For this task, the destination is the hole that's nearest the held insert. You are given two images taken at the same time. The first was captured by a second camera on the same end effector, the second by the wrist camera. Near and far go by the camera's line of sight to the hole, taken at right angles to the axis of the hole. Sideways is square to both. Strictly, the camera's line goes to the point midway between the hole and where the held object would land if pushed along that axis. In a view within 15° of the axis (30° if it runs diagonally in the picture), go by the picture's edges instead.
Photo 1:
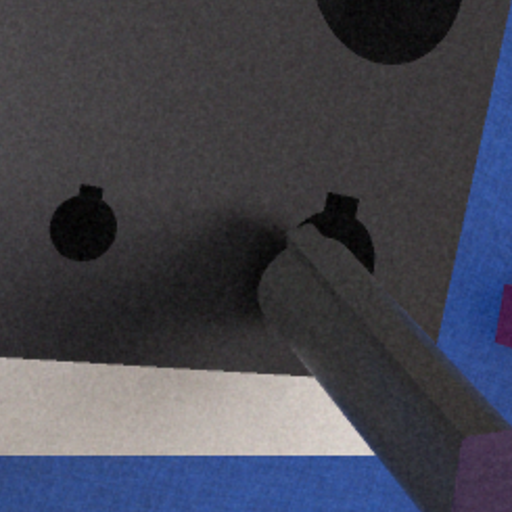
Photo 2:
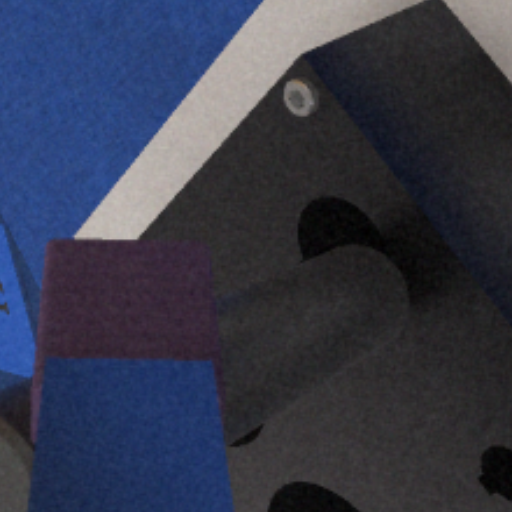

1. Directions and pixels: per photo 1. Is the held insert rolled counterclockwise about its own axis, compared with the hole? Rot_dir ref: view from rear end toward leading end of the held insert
yes
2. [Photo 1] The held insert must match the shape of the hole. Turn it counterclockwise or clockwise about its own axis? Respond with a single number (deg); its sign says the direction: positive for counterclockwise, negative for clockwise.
-34
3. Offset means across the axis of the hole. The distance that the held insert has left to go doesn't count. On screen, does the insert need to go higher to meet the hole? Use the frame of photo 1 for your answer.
Yes
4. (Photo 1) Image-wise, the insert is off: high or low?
Low
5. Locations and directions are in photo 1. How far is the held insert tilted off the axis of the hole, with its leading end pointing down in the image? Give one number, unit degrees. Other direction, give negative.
-21
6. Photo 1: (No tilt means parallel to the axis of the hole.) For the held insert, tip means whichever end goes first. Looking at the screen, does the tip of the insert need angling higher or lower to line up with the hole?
Lower
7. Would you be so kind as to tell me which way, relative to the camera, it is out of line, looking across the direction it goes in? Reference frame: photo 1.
Toward the camera
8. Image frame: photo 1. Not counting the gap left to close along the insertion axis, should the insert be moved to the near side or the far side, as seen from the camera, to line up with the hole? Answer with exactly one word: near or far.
far
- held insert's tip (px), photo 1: (304, 278)
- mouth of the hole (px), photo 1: (328, 265)
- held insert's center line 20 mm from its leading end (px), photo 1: (359, 343)
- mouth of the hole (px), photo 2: (342, 250)
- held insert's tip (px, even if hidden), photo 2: (360, 295)
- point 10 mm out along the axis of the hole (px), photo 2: (307, 272)
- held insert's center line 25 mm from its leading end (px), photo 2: (300, 327)
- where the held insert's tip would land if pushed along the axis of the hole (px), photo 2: (378, 283)
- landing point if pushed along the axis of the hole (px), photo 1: (287, 273)
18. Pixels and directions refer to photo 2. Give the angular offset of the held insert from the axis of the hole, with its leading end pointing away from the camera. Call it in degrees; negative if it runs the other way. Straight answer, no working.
22
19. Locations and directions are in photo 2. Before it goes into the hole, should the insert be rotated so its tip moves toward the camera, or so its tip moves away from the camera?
It should be rotated so its tip moves toward the camera.
